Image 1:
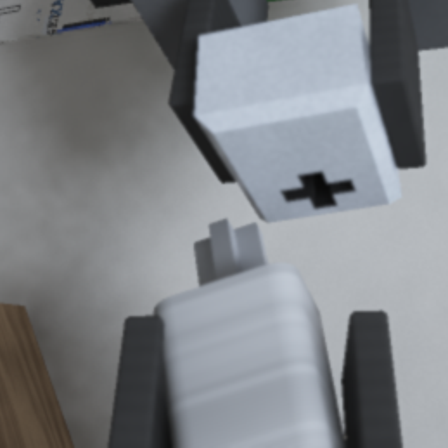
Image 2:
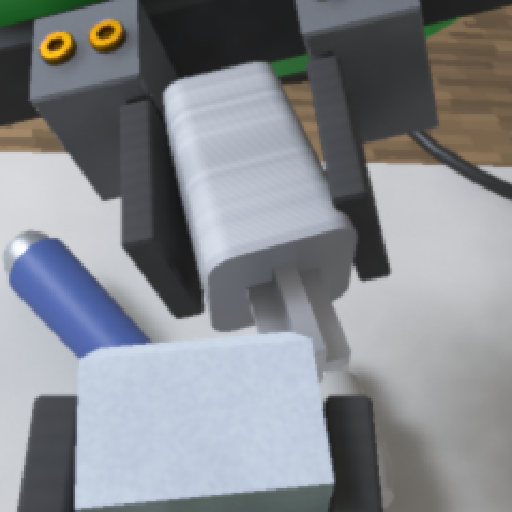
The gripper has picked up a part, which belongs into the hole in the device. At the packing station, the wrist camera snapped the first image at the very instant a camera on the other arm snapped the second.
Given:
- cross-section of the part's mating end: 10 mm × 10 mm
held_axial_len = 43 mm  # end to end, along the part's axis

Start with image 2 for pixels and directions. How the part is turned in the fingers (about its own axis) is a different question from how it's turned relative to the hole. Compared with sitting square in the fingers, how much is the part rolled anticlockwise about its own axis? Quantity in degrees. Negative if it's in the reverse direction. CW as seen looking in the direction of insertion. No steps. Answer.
+14
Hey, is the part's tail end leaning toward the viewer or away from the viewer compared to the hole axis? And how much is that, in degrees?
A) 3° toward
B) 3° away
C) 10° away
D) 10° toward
A
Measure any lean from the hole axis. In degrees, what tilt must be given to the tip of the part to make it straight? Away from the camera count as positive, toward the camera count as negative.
-3°
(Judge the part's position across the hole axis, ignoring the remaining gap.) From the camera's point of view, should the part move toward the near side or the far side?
Toward the near side.
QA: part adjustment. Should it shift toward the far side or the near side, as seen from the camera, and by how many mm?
Near side, 1.7 mm
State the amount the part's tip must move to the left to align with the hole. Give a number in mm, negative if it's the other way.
+14.4
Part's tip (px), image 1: (227, 236)
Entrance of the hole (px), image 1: (318, 190)
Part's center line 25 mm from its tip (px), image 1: (257, 408)
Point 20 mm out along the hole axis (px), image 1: (327, 325)
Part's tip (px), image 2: (313, 370)
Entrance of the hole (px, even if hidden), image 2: (199, 416)
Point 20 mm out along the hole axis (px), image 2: (189, 268)
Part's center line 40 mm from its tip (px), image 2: (225, 121)
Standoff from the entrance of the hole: 4.7 mm
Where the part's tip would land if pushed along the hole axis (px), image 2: (319, 408)
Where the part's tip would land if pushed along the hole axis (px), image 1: (228, 208)
